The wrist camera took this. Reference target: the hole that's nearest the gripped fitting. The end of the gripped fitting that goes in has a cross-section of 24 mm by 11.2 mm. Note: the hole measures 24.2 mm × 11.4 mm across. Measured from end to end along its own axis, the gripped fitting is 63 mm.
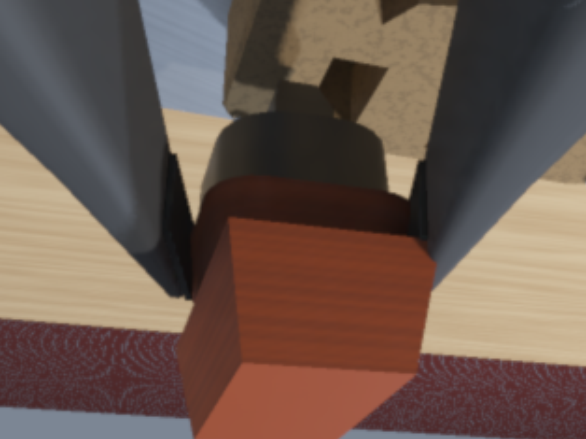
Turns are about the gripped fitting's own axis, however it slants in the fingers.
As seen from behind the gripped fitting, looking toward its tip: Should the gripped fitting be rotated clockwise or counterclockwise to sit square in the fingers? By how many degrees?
counterclockwise, 15°

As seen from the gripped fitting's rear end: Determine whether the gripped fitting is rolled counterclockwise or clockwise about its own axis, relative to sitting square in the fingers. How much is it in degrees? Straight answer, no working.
clockwise, 15°

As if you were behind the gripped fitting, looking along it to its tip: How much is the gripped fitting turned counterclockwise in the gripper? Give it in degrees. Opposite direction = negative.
-15

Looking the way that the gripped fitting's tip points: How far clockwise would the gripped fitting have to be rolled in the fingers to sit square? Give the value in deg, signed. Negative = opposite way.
-15
